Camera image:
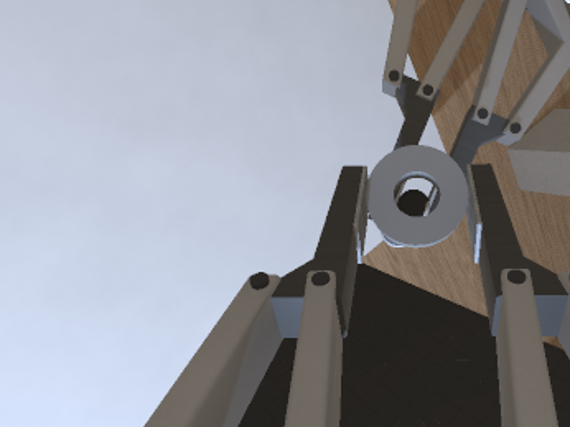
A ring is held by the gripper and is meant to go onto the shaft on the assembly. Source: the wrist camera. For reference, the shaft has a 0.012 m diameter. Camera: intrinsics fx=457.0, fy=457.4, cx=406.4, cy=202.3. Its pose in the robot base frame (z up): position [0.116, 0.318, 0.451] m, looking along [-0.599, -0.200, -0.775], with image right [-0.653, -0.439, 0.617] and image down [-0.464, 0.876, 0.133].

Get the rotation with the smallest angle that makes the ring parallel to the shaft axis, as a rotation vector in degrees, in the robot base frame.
[2, -6, -1]
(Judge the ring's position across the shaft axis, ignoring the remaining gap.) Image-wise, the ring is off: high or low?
High
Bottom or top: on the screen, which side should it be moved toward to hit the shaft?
bottom
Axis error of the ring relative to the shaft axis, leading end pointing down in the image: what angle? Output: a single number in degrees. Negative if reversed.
0.8
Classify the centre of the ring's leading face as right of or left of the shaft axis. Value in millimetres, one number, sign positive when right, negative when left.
0.8
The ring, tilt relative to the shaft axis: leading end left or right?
right
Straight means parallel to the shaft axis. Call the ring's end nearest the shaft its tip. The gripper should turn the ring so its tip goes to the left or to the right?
So the tip goes to the left.
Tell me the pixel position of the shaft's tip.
(414, 204)
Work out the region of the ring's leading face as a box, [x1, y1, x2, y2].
[369, 152, 465, 247]
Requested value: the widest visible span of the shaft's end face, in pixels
23 px
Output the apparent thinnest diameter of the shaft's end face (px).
22 px
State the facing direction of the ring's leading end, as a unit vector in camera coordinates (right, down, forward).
[0.02, 0.19, 0.98]
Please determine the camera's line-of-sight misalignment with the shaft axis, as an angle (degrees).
11.8°
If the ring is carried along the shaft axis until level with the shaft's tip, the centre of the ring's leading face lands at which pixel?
(416, 200)
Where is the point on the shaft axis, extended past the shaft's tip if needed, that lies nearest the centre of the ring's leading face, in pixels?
(414, 203)
